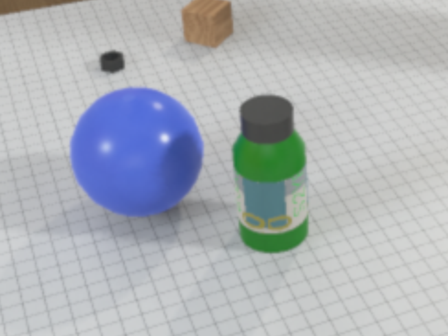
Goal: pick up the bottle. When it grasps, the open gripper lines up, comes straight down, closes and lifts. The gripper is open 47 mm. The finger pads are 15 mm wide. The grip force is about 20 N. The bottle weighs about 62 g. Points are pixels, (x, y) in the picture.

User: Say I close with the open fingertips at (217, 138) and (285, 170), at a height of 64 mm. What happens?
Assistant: It slips out of the fingers as they lift.
